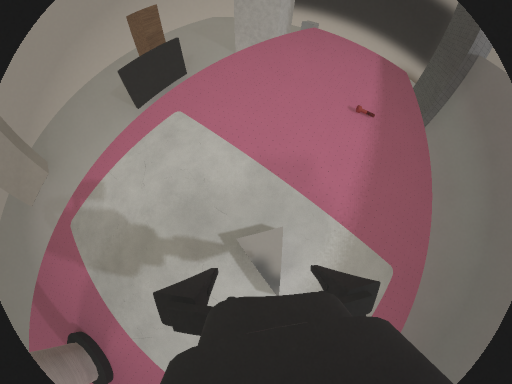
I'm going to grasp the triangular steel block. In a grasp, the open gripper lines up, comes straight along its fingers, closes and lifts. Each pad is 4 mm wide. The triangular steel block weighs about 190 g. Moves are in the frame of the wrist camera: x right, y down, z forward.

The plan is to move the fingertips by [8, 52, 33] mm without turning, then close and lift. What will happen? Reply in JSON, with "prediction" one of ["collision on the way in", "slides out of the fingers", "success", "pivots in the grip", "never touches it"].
{"prediction": "never touches it"}

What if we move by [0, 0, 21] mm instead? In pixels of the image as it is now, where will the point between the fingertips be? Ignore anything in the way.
[263, 259]

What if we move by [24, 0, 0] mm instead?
[299, 269]

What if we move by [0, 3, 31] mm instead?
[263, 258]
